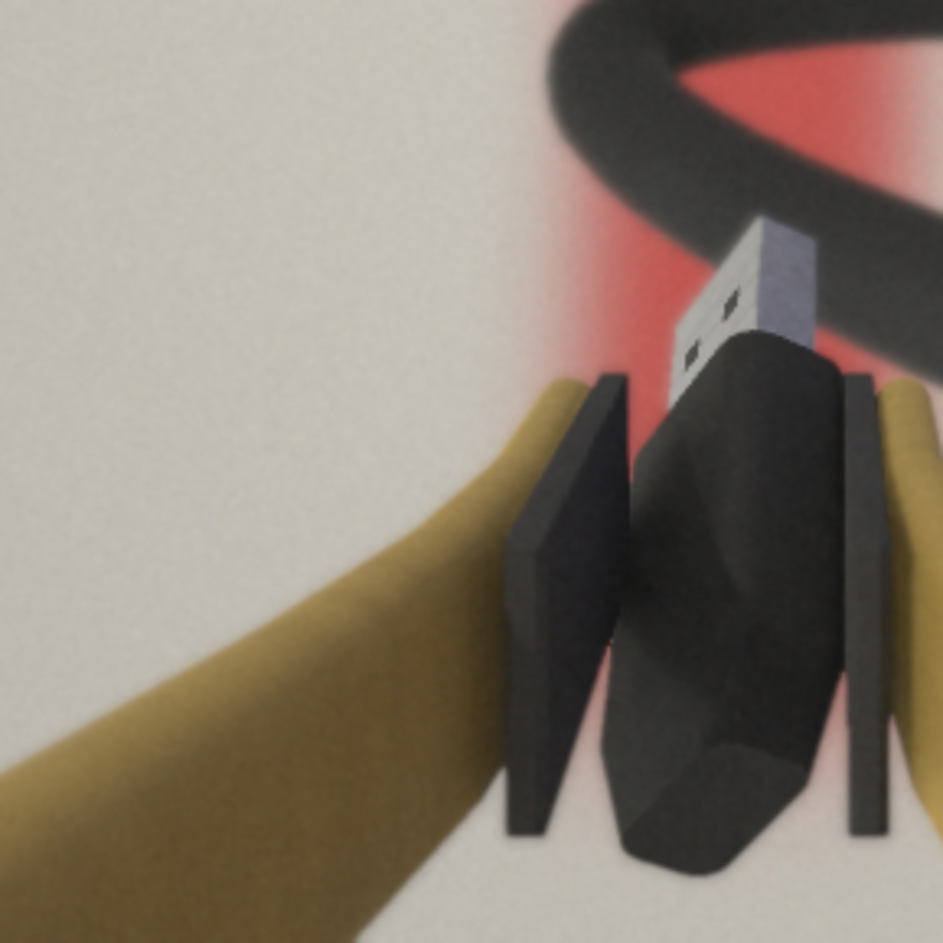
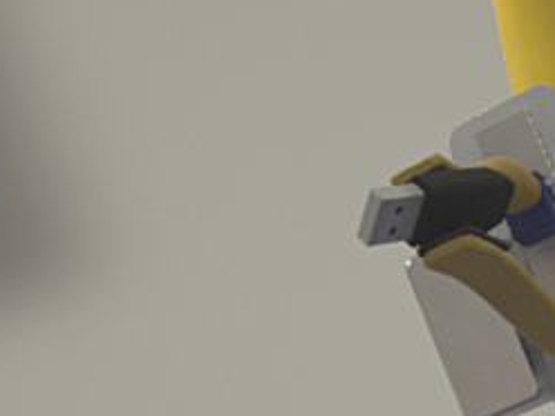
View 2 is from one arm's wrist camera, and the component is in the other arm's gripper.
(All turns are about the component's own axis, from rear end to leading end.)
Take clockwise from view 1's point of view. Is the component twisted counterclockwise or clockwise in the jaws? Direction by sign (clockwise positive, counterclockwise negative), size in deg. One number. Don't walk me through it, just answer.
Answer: 31
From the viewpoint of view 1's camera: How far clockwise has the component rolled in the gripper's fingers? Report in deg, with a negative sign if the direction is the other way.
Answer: 31
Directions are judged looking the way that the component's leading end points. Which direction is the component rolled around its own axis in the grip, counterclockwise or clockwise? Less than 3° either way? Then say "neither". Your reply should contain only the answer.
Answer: clockwise
